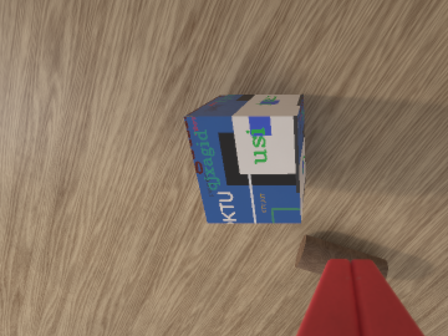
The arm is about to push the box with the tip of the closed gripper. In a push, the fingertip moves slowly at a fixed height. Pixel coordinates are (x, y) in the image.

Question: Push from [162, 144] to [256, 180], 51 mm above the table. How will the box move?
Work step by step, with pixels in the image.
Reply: In the image, it goes mostly right.
The center of mass is at [258, 155]. Projected to the push's height, it's at [255, 159].
The push's line passes below the center of mass.
Pushing right, below the center of mass, turns it counterclockwise.
Answer: It slides, and turns counterclockwise by about 25° (seen from above).
